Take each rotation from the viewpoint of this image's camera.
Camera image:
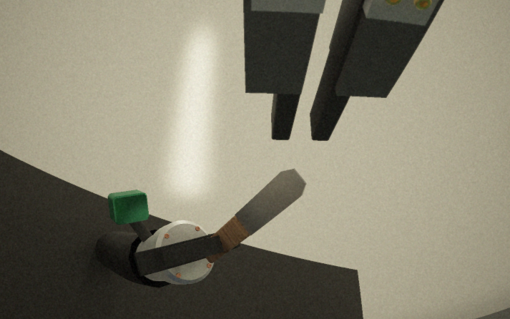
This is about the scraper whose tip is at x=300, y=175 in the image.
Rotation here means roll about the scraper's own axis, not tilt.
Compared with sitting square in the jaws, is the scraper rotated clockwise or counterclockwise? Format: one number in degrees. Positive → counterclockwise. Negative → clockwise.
15
